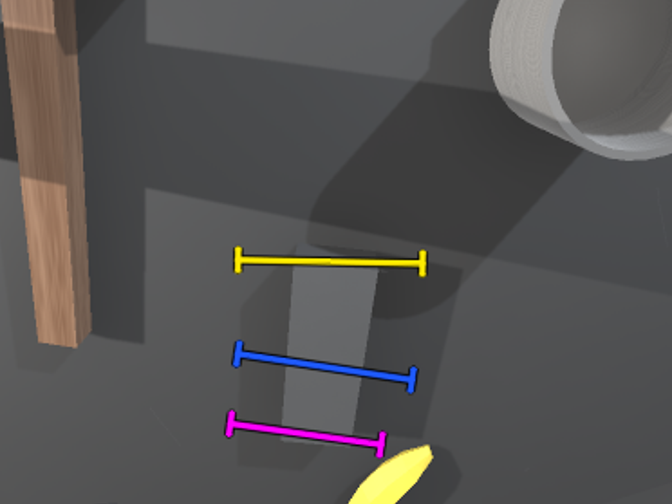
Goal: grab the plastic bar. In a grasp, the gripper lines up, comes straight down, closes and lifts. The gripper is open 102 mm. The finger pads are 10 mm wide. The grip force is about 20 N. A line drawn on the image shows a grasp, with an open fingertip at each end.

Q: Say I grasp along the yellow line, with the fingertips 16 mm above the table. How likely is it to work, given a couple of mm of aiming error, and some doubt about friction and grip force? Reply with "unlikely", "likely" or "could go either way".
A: likely
